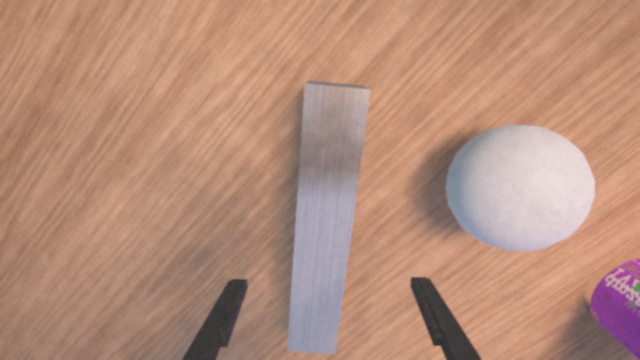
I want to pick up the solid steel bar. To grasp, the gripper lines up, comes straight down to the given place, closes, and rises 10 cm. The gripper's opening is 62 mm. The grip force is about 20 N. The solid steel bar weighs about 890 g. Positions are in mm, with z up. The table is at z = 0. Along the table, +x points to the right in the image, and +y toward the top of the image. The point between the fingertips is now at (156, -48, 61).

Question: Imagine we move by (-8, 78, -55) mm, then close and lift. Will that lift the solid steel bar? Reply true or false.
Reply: false

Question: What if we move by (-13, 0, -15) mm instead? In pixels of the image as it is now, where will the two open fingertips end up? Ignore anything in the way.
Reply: (227, 259) and (371, 257)

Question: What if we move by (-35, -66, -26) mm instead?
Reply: (202, 354) and (318, 353)
